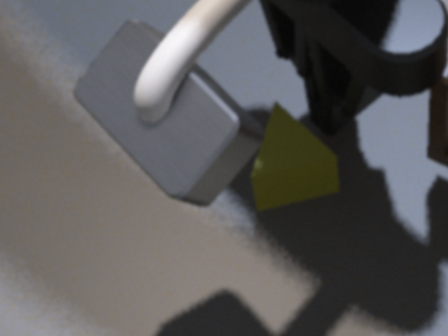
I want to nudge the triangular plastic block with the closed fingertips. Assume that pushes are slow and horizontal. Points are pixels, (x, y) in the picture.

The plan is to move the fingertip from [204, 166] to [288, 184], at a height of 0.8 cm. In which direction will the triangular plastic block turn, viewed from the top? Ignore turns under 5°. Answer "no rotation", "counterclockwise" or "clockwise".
counterclockwise
